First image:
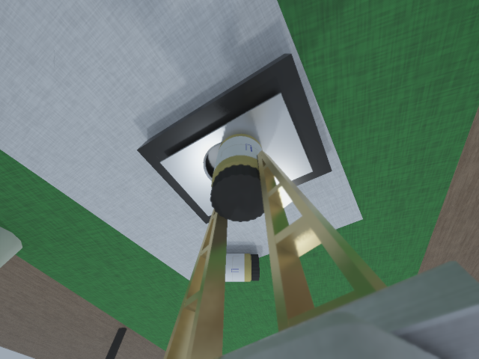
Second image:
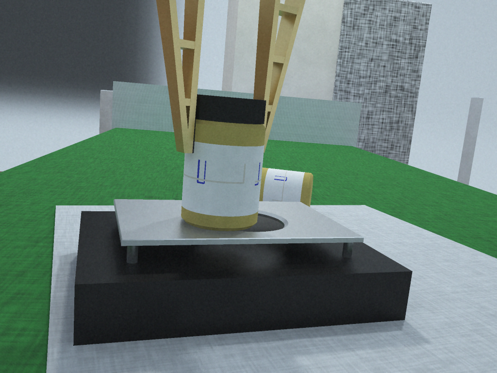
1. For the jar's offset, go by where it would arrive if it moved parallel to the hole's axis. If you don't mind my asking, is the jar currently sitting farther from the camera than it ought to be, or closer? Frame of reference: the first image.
closer
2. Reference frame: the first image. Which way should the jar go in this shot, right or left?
It should go left.
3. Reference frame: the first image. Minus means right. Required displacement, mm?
9.4 mm
